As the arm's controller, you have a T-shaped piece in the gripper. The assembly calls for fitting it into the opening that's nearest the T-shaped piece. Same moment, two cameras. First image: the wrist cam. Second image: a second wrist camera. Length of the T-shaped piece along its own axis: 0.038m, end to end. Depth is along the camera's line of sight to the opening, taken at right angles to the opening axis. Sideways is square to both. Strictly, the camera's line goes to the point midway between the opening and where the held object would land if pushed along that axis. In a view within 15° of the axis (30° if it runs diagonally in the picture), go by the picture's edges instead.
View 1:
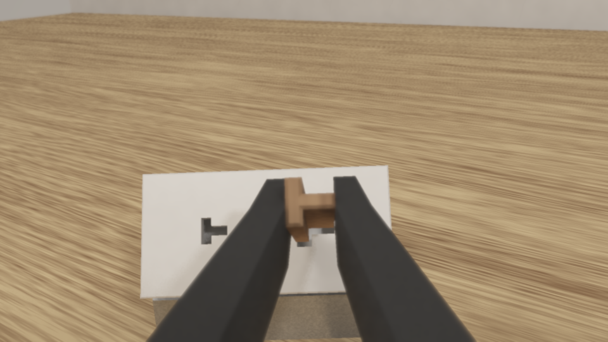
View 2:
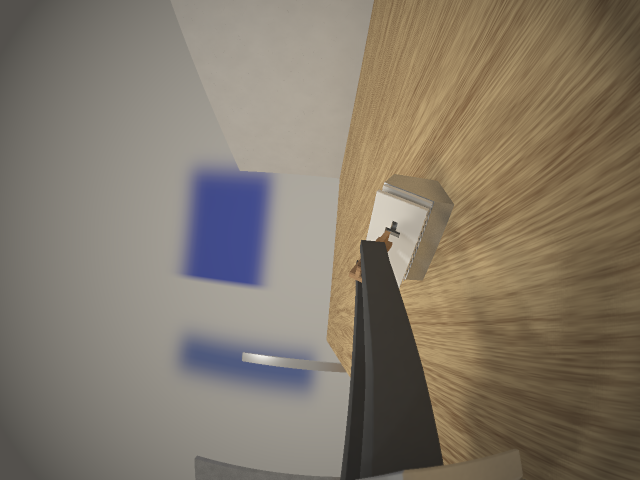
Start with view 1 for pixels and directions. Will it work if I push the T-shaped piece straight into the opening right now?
Yes. It's lined up and straight, so guide it straight in.
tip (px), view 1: [314, 222]
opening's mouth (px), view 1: [315, 227]
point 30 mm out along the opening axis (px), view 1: [312, 213]
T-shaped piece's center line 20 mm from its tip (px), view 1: [312, 212]
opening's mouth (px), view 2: [393, 228]
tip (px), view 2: [386, 237]
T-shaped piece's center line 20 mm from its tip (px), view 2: [373, 254]
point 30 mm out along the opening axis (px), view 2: [374, 253]
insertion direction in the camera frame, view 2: [0.55, -0.48, 0.69]
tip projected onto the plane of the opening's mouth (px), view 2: [393, 228]
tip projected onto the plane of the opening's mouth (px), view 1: [315, 227]
